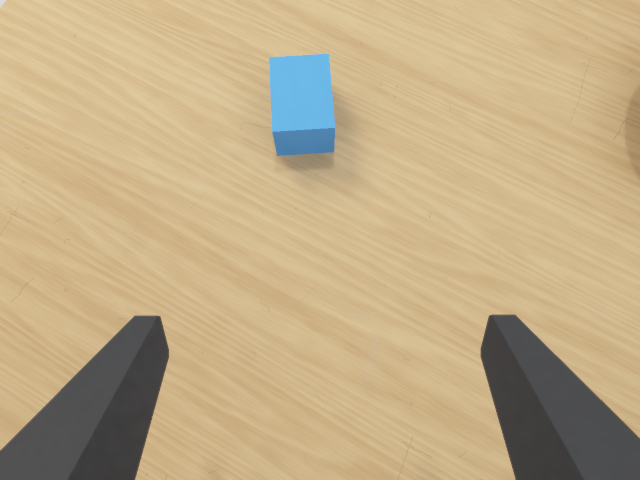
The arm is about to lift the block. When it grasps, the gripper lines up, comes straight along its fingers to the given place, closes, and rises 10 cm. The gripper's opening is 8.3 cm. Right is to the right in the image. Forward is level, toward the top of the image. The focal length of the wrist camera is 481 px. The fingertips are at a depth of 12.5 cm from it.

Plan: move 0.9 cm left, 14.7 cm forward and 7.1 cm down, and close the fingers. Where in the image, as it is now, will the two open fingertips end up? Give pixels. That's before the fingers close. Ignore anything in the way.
[219, 41] and [390, 40]

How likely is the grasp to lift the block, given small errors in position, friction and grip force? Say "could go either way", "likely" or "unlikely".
unlikely
